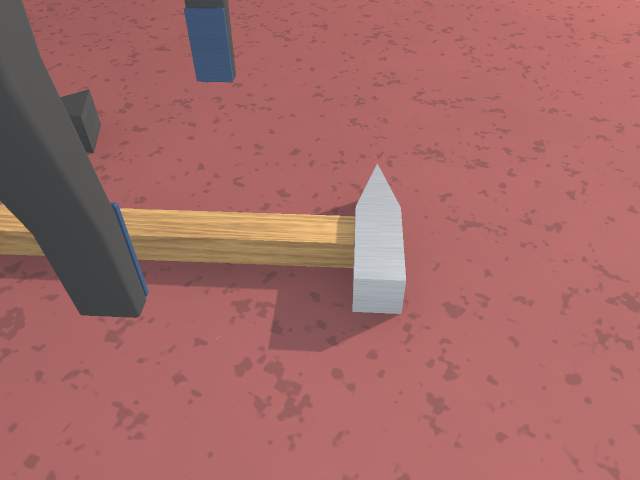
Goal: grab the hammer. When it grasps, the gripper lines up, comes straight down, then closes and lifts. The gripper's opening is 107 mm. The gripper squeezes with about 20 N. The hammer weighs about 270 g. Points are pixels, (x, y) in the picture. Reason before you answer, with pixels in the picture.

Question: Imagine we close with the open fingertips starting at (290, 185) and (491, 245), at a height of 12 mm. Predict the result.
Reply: Way in: clear.
The fingers overlap it by 10 mm from their tips.
Width at the pads: 22 mm
Once gripped, the pads press on it about 15° from head-on.
Weight: about 270 g
Center of mass: (350, 241), 25 mm horizontally from the middle of where it's gripped
The pads can hold that.
Answer: It's held firmly, and lifts cleanly.
